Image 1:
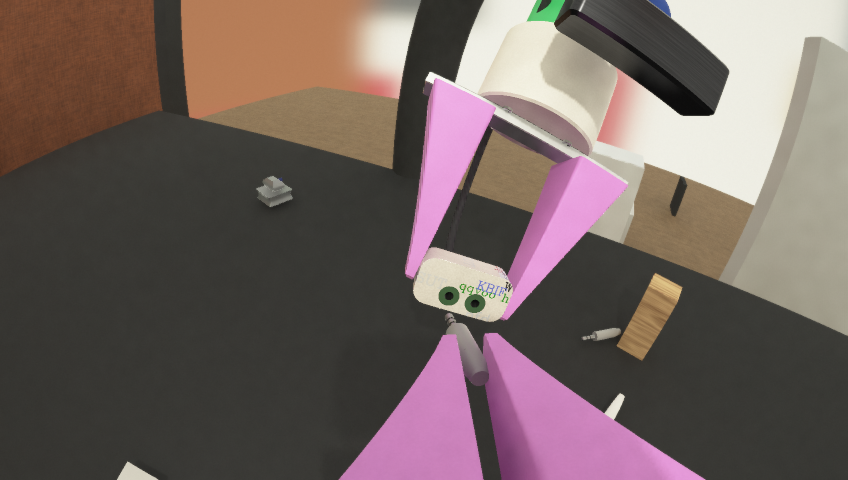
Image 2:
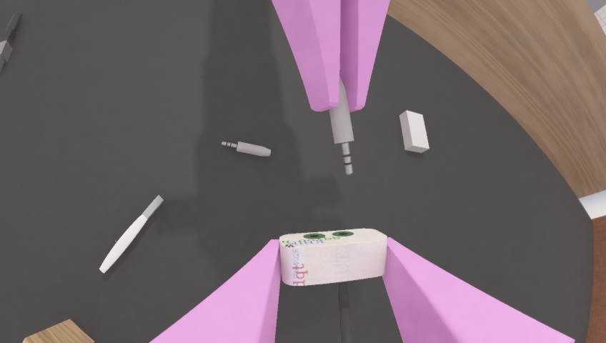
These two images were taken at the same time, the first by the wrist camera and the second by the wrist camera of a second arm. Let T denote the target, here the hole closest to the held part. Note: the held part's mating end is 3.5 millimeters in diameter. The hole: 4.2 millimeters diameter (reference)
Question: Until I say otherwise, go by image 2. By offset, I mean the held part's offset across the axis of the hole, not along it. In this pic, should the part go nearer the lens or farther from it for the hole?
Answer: Farther
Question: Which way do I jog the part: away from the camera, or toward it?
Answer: away
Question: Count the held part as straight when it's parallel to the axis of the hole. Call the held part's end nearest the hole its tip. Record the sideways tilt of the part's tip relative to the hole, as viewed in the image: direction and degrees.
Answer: Right, 7°
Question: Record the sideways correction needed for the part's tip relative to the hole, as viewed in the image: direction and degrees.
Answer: Left, 7°
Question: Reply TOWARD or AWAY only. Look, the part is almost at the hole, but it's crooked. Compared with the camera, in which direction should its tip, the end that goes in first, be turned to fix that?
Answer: TOWARD
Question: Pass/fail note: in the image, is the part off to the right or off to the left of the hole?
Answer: Off to the right
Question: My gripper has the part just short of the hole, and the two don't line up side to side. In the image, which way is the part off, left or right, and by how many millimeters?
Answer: Right, 3.3 mm
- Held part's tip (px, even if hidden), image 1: [448, 316]
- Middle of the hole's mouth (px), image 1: [448, 296]
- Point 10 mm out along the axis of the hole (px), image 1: [450, 305]
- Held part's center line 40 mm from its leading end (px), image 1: [477, 372]
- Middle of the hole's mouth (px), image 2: [342, 233]
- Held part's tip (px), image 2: [349, 174]
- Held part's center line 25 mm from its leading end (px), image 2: [340, 116]
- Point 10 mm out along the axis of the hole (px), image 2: [342, 211]
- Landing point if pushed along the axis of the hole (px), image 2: [350, 234]
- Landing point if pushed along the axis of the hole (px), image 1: [445, 289]
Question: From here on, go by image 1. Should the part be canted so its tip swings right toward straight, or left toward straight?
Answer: Right
